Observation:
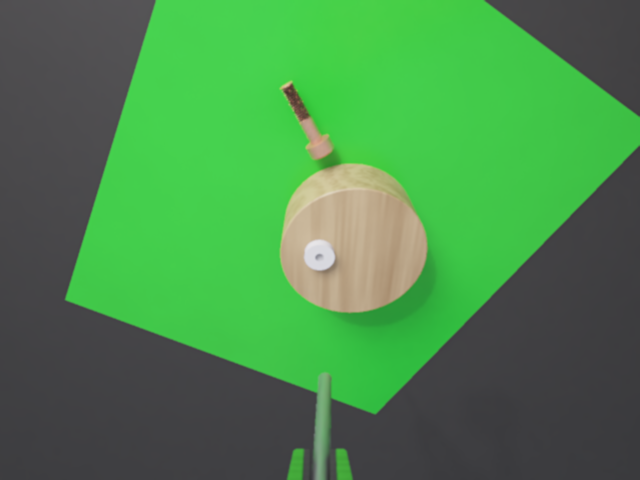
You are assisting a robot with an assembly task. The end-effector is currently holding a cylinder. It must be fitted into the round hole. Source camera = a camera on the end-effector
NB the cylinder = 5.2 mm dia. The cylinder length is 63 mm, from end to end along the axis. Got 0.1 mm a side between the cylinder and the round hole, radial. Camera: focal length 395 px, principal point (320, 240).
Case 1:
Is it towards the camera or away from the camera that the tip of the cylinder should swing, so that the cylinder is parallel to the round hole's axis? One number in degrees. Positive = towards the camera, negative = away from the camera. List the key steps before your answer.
If it were straight, the cylinder would be seen about 50° from end-on
It's seen about 40° from end-on
Its rear end leans 50 - 40 = 10° towards the camera, so its tip points away from the camera
Answer: 10
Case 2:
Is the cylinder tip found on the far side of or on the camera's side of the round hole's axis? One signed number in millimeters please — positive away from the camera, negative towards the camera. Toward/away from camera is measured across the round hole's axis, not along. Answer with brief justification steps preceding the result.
Tip at (325, 378), round hole at (319, 257)
Gap along the axis ≈ 86.1 mm
Pushed straight in, it lands at (322, 257)
Its miss has a component of 0.2 px away from the camera
Scale that way ≈ 1.46 px/mm
Offset = 0.2 / 1.46 = 0.1 mm
Answer: 0.1
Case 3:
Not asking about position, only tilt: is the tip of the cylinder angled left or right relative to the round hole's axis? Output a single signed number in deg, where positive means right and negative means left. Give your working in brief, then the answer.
Tip at (325, 378)
30 mm back along its center line: (322, 442)
If it were straight, that would be at (326, 452)
The difference has a component of 4.5 px left
At about 3.12 px/mm, that's 4.5 / 3.12 = 1.4 mm
Its rear end leans asin(1.4 / 30) = 3° that way, so its tip points right
Answer: 3
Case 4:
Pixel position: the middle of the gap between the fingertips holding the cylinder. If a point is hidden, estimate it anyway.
(319, 455)
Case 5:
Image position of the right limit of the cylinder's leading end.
(331, 378)
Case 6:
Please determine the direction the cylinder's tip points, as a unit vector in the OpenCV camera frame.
[0.04, -0.36, 0.93]
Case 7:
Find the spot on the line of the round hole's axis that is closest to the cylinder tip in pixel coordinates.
(321, 377)
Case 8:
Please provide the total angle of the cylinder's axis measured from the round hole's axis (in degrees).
10°
